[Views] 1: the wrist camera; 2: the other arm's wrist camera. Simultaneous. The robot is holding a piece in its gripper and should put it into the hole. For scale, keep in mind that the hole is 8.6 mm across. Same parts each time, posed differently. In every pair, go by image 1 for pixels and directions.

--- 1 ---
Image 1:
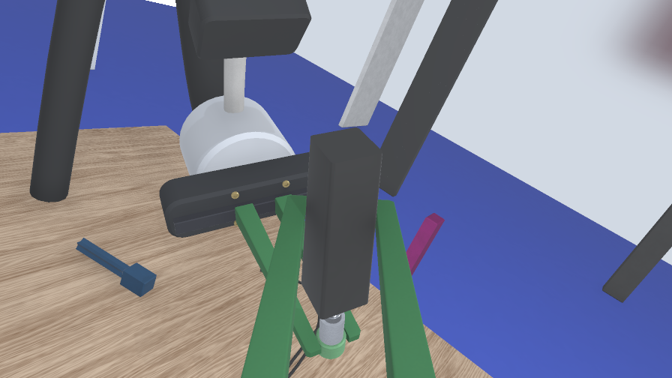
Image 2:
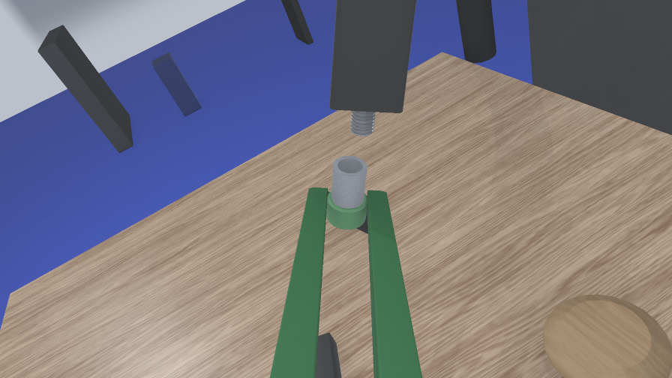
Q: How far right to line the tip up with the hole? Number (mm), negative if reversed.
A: +0.2
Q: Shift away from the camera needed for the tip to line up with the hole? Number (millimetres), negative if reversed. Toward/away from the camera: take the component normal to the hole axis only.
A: +6.4
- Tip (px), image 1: [332, 312]
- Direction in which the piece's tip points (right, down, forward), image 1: [-0.06, 0.80, 0.59]

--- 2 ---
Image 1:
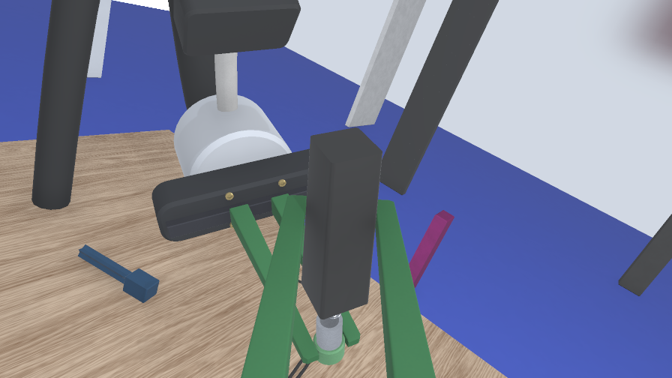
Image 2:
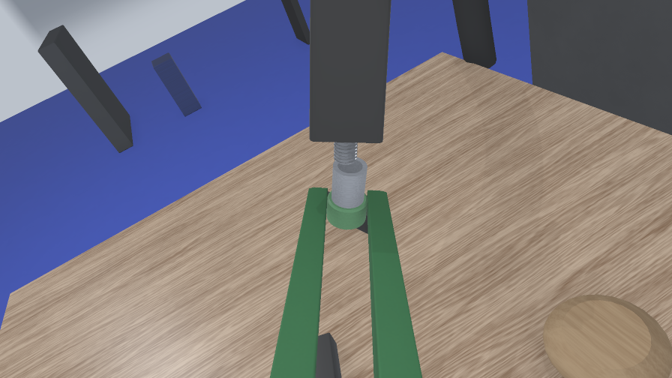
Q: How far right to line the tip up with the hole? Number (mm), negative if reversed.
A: -1.3
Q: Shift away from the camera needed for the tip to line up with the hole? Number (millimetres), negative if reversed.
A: -1.5
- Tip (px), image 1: [332, 312]
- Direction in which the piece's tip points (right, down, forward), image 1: [-0.06, 0.80, 0.59]

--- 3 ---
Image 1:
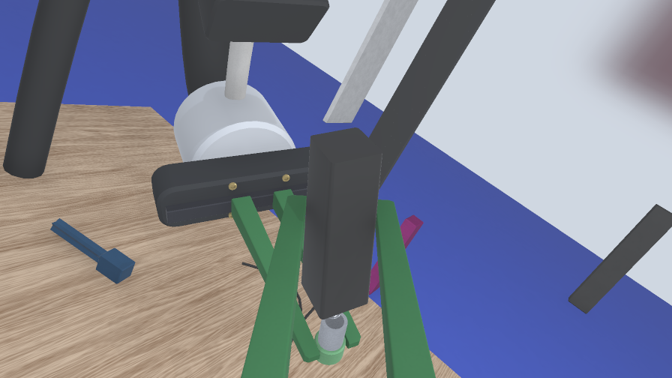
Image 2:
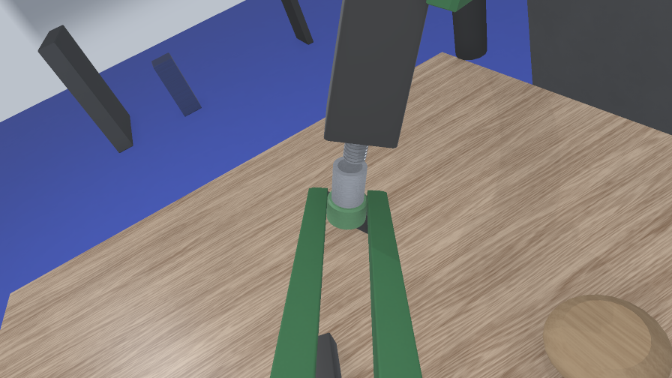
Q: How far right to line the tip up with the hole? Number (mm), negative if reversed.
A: +1.8
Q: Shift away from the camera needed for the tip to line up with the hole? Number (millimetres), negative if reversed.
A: -0.7
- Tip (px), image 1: [332, 312]
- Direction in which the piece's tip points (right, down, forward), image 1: [-0.06, 0.80, 0.59]
